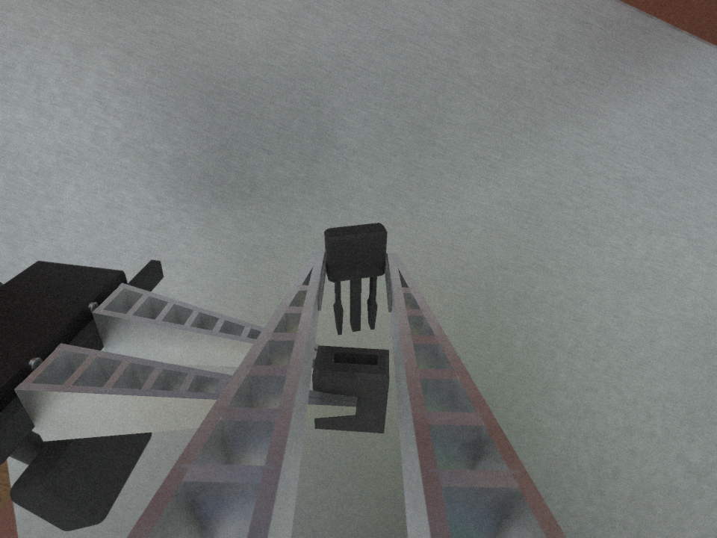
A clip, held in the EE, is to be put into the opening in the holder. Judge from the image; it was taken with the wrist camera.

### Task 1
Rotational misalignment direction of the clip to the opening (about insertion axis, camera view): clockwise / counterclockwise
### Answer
counterclockwise

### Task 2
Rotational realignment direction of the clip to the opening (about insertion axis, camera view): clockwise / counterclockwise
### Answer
clockwise

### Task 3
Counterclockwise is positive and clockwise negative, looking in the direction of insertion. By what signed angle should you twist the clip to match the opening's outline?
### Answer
-16°

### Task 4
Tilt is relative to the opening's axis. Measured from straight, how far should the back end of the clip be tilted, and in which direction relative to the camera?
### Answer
5°, away from the camera

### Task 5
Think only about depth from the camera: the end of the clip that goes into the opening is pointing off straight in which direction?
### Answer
Away from the camera

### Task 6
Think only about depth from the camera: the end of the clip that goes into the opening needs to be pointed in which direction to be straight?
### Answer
Toward the camera

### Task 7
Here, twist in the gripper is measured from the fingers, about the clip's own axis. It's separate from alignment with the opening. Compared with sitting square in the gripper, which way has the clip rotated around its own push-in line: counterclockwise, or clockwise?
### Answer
It has rotated counterclockwise, by 13 degrees.

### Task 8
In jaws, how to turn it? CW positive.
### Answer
+13°

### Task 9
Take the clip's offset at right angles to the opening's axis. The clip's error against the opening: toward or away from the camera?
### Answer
Away

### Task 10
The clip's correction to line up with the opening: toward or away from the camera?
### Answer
Toward

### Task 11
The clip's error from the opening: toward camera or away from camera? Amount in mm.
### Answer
Away from camera, 9.1 mm.
